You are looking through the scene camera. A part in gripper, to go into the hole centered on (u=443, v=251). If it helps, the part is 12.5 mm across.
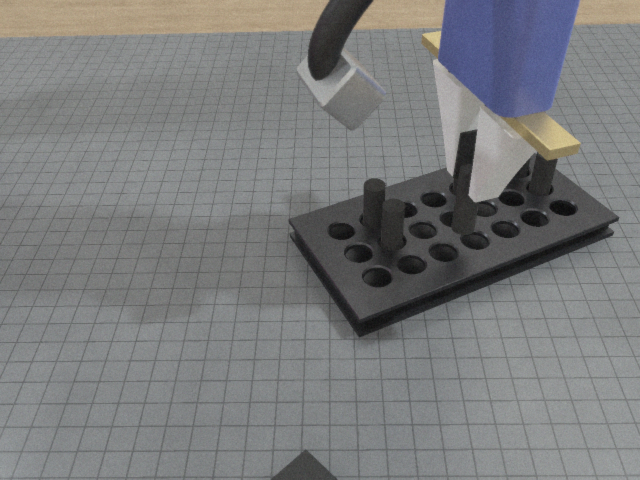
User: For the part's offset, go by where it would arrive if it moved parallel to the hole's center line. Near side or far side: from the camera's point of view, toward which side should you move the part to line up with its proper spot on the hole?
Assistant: Near side
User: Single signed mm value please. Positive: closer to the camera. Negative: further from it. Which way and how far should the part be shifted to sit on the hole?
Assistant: 5.1
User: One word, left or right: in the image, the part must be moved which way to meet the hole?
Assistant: left
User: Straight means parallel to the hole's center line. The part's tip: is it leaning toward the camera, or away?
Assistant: toward
